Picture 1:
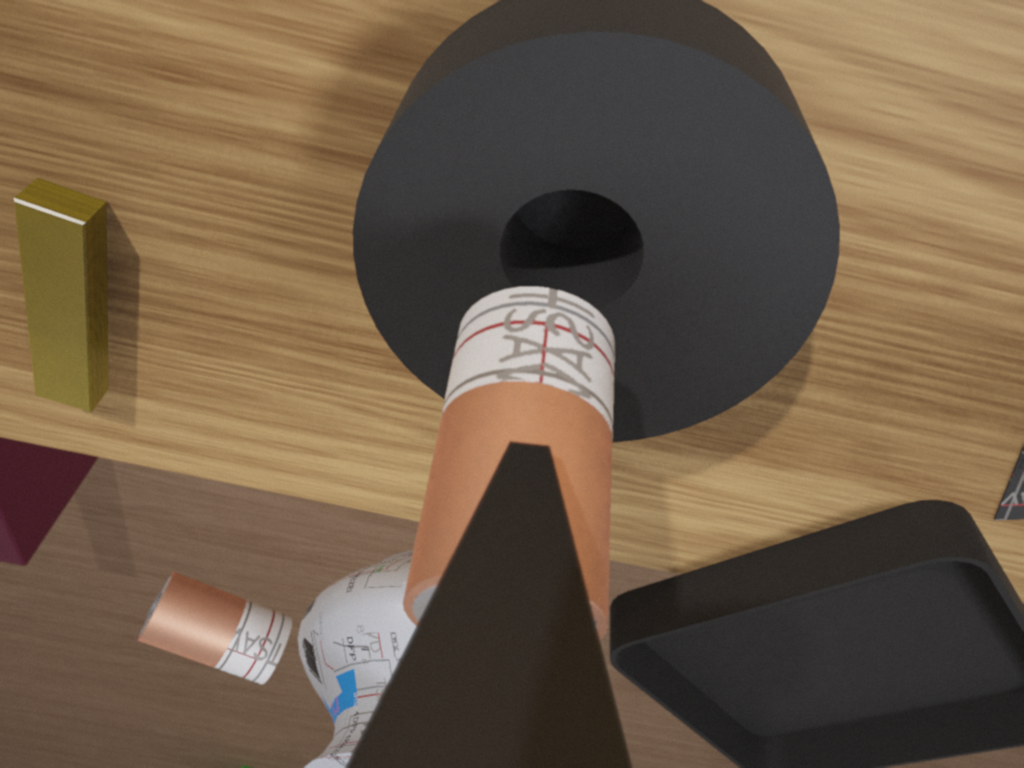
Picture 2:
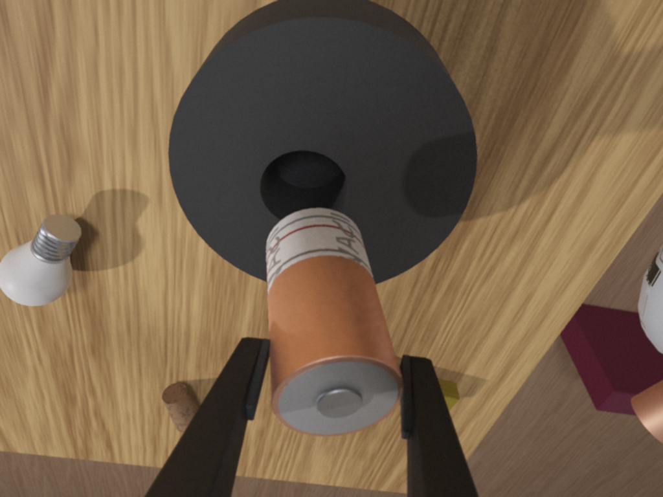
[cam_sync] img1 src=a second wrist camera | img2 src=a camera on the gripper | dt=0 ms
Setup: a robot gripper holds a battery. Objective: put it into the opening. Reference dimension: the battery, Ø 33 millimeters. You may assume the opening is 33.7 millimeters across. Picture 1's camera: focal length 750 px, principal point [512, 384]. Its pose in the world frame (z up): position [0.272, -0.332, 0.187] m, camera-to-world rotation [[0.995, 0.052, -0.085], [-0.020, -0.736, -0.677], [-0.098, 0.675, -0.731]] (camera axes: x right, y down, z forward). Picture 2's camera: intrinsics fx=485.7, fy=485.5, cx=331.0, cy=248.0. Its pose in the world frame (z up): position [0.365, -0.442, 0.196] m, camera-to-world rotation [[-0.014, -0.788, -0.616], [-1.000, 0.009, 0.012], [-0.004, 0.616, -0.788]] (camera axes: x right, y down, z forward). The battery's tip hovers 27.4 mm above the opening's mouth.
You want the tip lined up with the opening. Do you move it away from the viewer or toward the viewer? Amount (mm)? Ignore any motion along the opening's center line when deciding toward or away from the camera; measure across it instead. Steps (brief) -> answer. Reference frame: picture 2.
Picture 2: tip at [314, 247], opening at [304, 190]
Picture 1: tip at [536, 343], opening at [571, 255]
Let g be the gap along the axis, d the offset away from picture 2's camera, and s the offset to the right in picture 2
s ≈ 5.1 mm
In picture 2 it looks 19.0 mm out along the axis: 0.52 g + 0.85 d - 0.02 s = 19.0
In picture 1 it looks -6.0 mm across the axis (right is positive): -1.0 d - 0.07 s = -6.0
Solving: g = 27.5 mm, d = 5.6 mm
So: toward, 5.6 mm
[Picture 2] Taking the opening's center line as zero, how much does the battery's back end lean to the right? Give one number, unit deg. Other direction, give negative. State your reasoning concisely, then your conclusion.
Tip at [314, 247]
50 mm back along its center line: [333, 364]
If it were straight, that would be at [308, 364]
The difference has a component of 24.6 px to the right
At about 3.8 px/mm, that's 24.6 / 3.8 = 6.5 mm
Its back end leans asin(6.5 / 50) = 7° that way, so its tip points to the left
So: 7
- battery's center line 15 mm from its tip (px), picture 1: [529, 398]
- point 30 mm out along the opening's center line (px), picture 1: [565, 335]
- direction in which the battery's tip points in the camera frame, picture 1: [0.10, -0.76, 0.64]
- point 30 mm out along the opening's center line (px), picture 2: [299, 237]
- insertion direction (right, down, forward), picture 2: [0.00, -0.62, 0.79]
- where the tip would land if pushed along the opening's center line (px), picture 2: [316, 204]
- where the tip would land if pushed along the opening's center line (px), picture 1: [544, 270]
